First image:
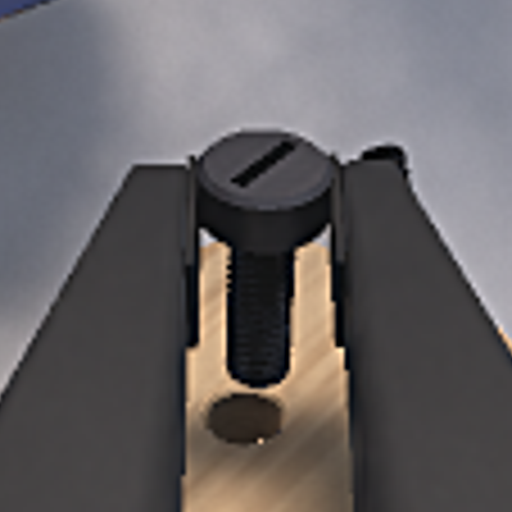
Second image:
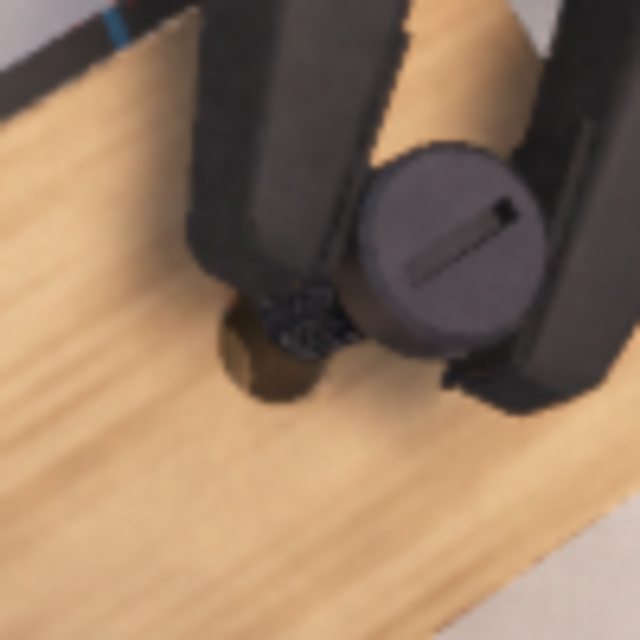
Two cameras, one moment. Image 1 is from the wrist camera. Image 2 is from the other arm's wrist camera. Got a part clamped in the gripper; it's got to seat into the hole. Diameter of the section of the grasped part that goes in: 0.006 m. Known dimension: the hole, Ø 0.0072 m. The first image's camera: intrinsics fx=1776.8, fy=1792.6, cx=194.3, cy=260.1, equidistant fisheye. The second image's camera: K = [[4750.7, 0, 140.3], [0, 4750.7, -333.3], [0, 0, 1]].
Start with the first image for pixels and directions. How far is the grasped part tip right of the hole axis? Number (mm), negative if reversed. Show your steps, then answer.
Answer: Leading end at [257, 368], hole at [244, 415]
Gap along the axis ≈ 6.0 mm
Pushed straight in, it lands at [258, 417]
Its miss has a component of 13.2 px right
Scale that way ≈ 10.74 px/mm
Offset = 13.2 / 10.74 = 1.2 mm
=> 1.2

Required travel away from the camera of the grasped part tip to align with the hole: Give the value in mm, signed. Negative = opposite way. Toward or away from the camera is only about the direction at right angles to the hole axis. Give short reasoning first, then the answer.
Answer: The first image: leading end at [257, 368], hole at [244, 415]
The second image: leading end at [303, 312], hole at [278, 342]
Let g be the gap along the axis, d the offset away from the first image's camera, and s the offset to the right in the first image
s ≈ 1.2 mm
In the first image it looks 4.2 mm out along the axis: 0.74 g + 0.68 d = 4.2
In the second image it looks 2.0 mm out along the axis: 0.43 g - 0.6 d - 0.67 s = 2.0
Solving: g = 6.0 mm, d = -0.4 mm
=> 0.4

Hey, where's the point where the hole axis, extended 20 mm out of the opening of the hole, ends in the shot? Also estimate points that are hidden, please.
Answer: [242, 242]

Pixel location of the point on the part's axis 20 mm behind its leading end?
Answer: [264, 186]

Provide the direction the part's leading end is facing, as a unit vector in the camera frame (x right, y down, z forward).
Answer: [-0.01, 0.79, 0.61]

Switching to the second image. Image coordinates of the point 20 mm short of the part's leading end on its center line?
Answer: [442, 249]

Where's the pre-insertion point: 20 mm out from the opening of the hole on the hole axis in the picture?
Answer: [423, 287]

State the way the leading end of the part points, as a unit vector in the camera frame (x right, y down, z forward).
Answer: [-0.35, 0.29, 0.89]

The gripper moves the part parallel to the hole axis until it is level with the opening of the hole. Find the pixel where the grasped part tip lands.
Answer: [262, 328]

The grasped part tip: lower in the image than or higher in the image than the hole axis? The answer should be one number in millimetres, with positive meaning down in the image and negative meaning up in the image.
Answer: -1.1

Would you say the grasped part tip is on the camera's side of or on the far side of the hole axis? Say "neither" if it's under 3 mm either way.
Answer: neither
